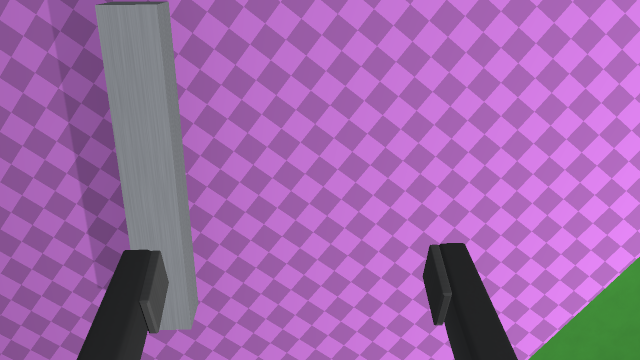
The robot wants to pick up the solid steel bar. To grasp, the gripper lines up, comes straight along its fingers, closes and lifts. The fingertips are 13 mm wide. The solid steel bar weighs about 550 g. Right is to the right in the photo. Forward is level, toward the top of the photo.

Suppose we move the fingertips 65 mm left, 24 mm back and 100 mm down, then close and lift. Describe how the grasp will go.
It's held firmly, and lifts cleanly.

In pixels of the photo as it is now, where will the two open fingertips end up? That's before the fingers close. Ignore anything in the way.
(69, 201) and (222, 198)

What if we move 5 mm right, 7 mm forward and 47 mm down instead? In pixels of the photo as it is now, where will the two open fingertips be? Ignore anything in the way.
(209, 172) and (408, 169)

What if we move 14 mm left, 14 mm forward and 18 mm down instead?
(119, 188) and (362, 184)

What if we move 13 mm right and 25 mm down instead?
(229, 221) and (450, 216)

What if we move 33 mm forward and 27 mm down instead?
(174, 112) and (411, 110)

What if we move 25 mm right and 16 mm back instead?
(266, 318) and (512, 311)

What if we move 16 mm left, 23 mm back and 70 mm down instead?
(169, 226) and (340, 223)

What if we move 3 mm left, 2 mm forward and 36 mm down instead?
(180, 201) and (390, 197)
